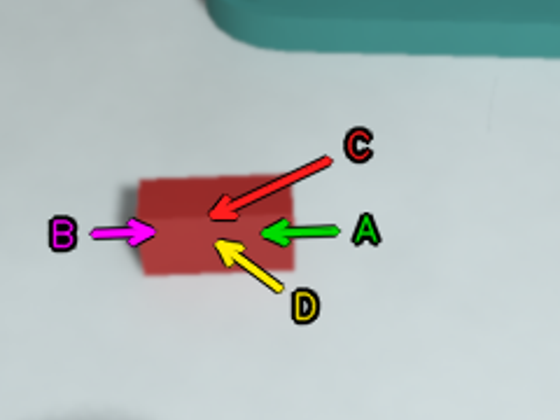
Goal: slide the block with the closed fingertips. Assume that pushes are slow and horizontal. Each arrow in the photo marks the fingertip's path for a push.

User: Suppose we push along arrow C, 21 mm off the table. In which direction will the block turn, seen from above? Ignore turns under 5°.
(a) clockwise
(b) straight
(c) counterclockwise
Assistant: a
